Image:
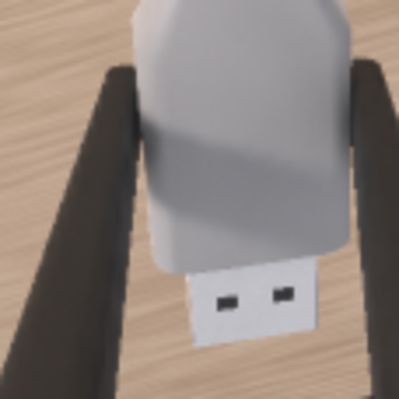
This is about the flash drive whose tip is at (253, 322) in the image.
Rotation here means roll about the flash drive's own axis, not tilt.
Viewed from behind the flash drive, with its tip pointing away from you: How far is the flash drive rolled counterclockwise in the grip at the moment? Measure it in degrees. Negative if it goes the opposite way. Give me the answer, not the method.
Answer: 9

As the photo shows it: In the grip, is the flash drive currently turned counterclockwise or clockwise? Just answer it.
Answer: Counterclockwise

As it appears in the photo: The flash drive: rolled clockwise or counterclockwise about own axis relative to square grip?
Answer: Counterclockwise
